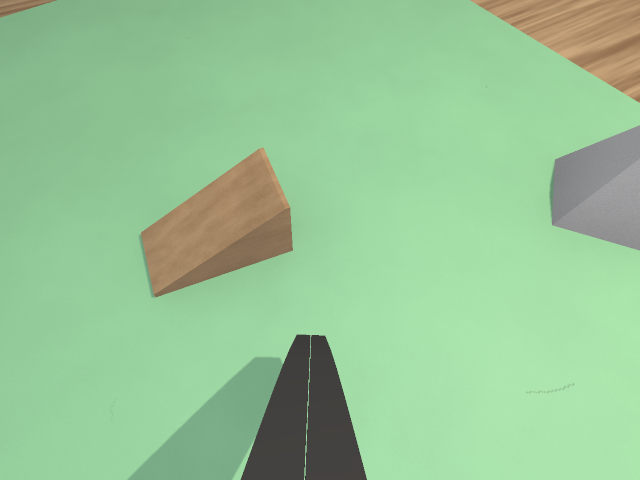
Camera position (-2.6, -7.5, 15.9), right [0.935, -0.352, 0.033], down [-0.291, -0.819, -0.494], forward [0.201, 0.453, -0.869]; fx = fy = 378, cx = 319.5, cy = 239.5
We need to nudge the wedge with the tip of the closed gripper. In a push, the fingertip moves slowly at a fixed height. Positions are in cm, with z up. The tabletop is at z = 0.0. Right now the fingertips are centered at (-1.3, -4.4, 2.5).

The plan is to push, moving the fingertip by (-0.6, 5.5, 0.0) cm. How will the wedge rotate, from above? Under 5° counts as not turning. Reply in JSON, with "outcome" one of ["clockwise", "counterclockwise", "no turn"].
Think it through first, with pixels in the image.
The push goes from (310, 344) to (251, 224).
In the image, it goes mostly up.
The center of mass is at (231, 223). Projected to the push's height, it's at (226, 207).
The push's line passes right of the center of mass.
Pushing up, right of the center of mass, turns it counterclockwise.
Answer: {"outcome": "counterclockwise"}
